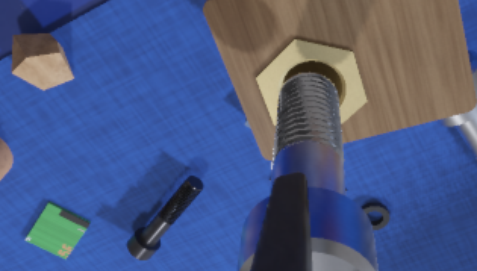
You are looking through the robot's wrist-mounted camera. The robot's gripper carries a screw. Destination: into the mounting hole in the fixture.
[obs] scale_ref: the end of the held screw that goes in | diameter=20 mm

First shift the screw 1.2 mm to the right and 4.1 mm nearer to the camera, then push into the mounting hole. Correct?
Not yet. That move goes the wrong way. Shift the screw 1.2 mm to the right and 4.1 mm further from the camera. Then slide it straight in.

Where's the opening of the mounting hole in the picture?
(312, 90)

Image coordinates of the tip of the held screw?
(308, 98)

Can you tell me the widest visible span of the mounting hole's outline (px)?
61

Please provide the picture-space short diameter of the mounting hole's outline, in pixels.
53

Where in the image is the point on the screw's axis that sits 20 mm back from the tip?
(308, 131)

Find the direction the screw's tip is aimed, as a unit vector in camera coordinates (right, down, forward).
[0.01, -0.55, 0.84]

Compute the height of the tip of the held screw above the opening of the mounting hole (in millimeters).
13.2

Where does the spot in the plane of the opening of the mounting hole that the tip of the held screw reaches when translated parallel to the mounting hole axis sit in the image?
(308, 79)
